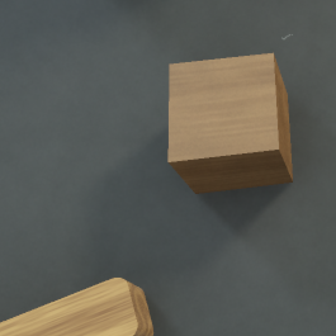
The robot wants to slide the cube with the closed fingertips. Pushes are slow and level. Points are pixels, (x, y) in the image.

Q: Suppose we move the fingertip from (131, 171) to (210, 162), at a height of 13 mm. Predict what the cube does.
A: It slides, and turns counterclockwise by about 25° (seen from above).
